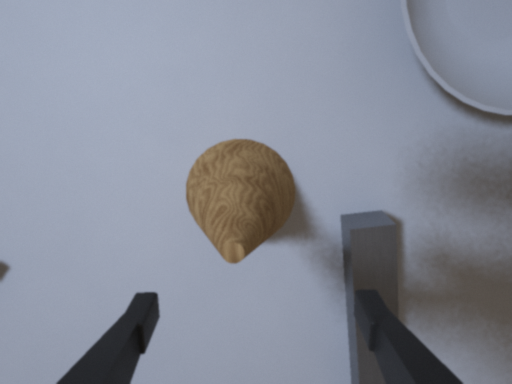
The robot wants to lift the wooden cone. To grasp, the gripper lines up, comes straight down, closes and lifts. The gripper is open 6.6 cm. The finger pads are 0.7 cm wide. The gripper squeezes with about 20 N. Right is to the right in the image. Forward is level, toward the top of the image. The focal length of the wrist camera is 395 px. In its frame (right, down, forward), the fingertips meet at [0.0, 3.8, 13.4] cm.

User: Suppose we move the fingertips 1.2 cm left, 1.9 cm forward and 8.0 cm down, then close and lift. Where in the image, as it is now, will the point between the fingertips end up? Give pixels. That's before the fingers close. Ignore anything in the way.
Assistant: [233, 189]

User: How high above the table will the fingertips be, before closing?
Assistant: 8.5 cm

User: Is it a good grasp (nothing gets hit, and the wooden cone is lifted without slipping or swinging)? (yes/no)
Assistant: no

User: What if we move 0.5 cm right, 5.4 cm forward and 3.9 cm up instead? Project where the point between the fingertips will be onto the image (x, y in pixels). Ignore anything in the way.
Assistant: [283, 175]

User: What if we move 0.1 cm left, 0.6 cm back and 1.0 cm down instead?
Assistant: [252, 305]

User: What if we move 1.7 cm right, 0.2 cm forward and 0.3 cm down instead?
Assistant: [305, 294]

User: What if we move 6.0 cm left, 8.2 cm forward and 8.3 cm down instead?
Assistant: [131, 62]

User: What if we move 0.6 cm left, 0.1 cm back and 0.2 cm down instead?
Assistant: [238, 302]

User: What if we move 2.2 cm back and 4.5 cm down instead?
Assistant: [256, 294]

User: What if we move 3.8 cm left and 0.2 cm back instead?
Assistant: [145, 310]
